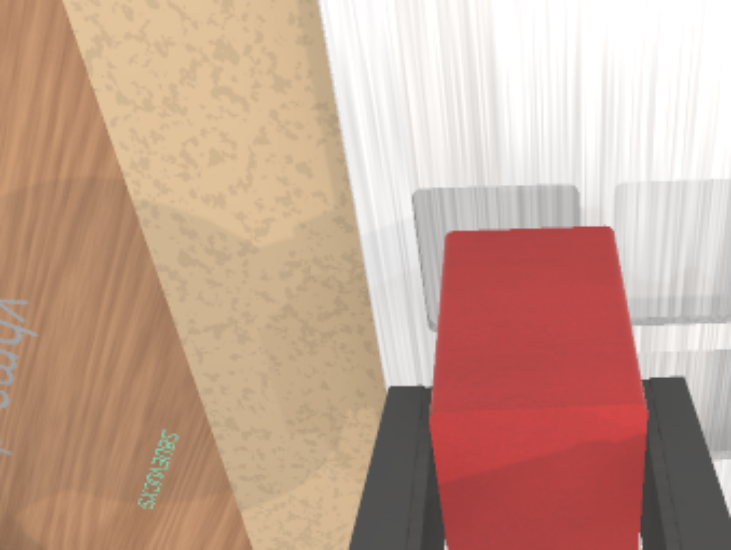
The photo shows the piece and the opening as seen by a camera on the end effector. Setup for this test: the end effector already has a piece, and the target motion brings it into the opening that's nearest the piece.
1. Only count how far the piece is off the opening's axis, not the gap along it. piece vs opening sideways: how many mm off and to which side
5.8 mm, right

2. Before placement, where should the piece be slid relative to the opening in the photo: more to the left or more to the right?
It should be slid more to the left.

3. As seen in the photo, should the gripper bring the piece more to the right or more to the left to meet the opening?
It should bring it more to the left.

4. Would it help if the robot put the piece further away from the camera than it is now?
No

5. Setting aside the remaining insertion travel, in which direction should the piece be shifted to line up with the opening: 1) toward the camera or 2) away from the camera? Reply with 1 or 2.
1
